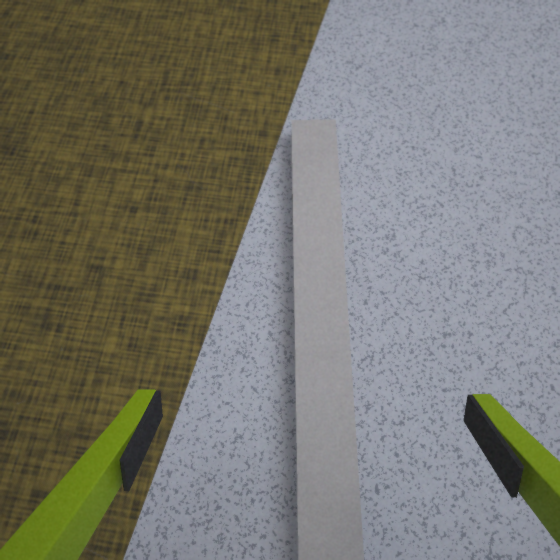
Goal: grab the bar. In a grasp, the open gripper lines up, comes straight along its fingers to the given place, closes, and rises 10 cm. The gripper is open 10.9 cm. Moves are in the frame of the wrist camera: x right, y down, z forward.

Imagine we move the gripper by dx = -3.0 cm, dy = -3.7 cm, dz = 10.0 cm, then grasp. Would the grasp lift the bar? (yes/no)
no

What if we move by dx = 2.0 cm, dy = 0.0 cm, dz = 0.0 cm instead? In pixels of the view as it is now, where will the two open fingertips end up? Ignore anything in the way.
(217, 403) and (521, 407)

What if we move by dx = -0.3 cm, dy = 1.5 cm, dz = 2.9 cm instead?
(174, 417) and (428, 421)

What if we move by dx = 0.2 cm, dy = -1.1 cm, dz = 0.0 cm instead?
(166, 373) and (469, 376)

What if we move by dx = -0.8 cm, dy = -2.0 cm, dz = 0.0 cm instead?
(139, 346) and (442, 350)

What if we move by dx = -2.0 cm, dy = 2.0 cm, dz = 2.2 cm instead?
(126, 437) and (391, 441)

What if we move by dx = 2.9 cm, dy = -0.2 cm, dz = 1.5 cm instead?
(244, 386) and (520, 390)

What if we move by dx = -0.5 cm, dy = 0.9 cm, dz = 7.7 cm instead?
(192, 379) and (394, 381)
